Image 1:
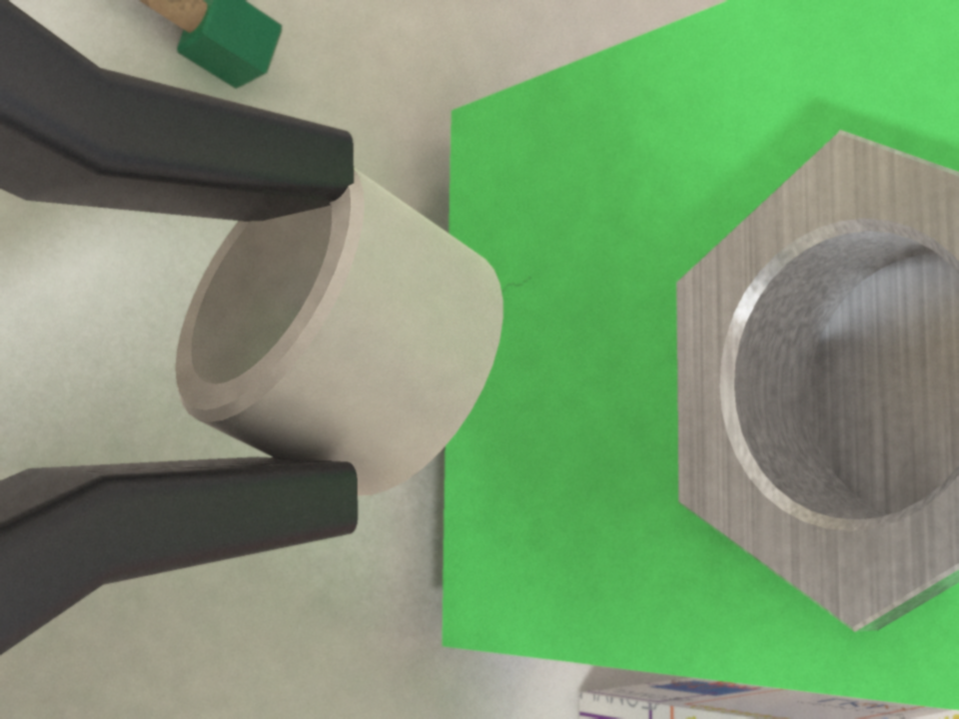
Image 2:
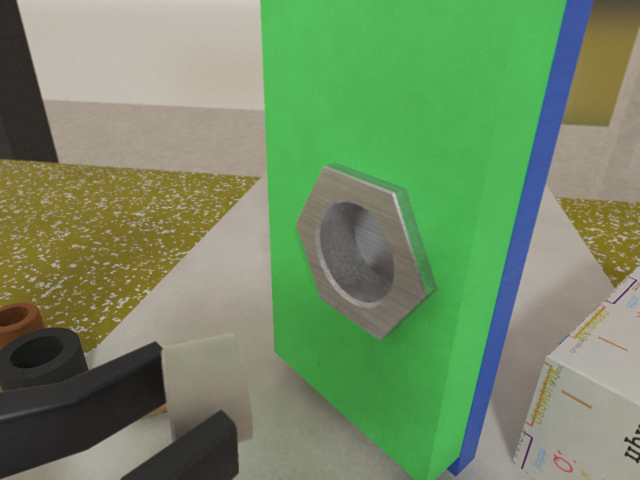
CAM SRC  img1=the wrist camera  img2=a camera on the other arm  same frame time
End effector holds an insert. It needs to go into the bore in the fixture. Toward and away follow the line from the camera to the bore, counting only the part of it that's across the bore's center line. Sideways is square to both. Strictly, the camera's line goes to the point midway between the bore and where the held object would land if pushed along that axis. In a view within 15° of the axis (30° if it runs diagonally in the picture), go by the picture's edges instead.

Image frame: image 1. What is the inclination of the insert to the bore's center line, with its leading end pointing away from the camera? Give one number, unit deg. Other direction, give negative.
-3
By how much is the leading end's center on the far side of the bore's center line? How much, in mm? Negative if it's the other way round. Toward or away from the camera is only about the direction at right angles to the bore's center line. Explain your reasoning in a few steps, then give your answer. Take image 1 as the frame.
Image 1: leading end at (404, 368), bore at (844, 373)
Image 2: leading end at (241, 384), bore at (351, 254)
Let g be the gap along the axis, d the offset away from image 1's camera, and s the offset downward in image 1
s ≈ 5.8 mm
In image 1 it looks 41.3 mm out along the axis: 0.55 g + 0.83 d - 0.03 s = 41.3
In image 2 it looks 39.6 mm out along the axis: 0.78 g + 0.47 d - 0.4 s = 39.6
Solving: g = 39.3 mm, d = 23.9 mm
Answer: +23.9
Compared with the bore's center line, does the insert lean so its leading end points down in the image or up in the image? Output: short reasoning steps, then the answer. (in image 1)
Leading end at (404, 368)
10 mm back along its center line: (326, 322)
If it were straight, that would be at (319, 358)
The difference has a component of 36.2 px up in the image
At about 10.61 px/mm, that's 36.2 / 10.61 = 3.4 mm
Its back end leans asin(3.4 / 10) = 20° that way, so its leading end points down in the image
Answer: down
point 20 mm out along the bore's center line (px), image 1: (724, 353)
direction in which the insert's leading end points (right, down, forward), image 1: [0.70, 0.44, 0.56]
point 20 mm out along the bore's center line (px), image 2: (295, 278)
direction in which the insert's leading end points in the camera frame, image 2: [0.94, -0.14, 0.32]
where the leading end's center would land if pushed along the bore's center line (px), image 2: (349, 325)
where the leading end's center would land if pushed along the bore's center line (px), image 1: (664, 400)
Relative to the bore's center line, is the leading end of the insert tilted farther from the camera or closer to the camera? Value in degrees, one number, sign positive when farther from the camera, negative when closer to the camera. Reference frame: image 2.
-14
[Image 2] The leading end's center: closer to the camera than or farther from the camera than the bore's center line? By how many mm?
farther, 16.3 mm
